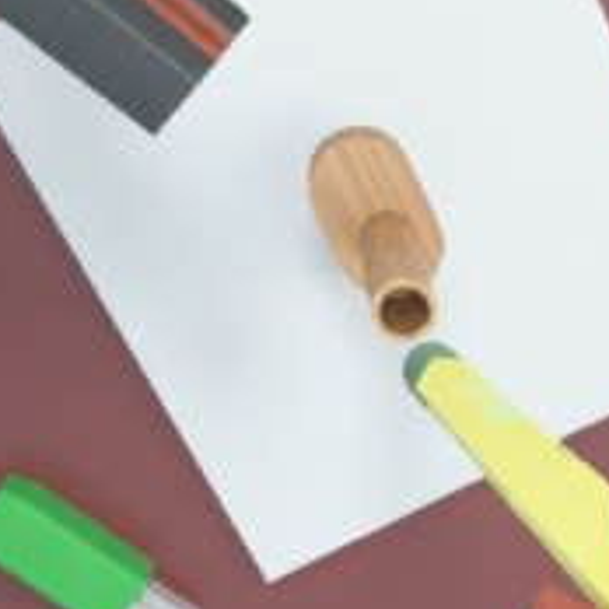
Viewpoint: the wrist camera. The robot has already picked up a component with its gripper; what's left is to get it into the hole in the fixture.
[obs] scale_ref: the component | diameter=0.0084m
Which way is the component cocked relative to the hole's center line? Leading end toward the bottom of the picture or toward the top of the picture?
Down
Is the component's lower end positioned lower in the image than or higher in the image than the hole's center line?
Higher
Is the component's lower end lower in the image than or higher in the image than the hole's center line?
Higher
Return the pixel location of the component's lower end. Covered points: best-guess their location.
(430, 369)
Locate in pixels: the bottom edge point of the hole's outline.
(404, 336)
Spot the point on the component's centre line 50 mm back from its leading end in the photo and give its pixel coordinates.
(508, 447)
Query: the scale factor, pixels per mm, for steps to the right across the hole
5.9
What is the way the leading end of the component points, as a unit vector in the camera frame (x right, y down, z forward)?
[-0.20, -0.18, 0.96]
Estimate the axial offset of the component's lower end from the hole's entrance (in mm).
49 mm
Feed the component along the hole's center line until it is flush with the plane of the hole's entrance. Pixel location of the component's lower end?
(409, 285)
